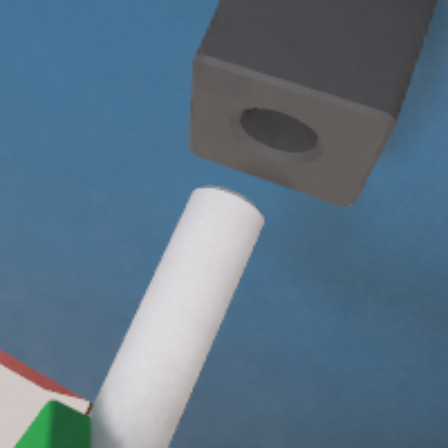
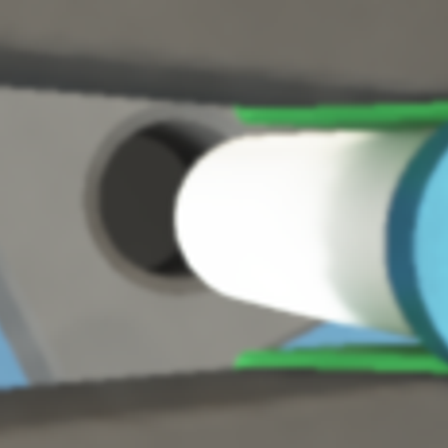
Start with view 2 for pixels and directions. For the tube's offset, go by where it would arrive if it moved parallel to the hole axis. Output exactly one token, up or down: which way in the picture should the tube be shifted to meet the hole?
up
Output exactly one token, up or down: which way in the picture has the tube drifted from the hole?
down
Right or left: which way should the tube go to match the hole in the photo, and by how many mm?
Left, 4.0 mm
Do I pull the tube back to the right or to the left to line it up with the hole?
left
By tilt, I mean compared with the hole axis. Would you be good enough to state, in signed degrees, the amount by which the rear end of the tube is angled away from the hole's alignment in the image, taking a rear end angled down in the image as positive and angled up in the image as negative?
+2°
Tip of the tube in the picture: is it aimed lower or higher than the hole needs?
higher
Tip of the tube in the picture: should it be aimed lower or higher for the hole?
lower
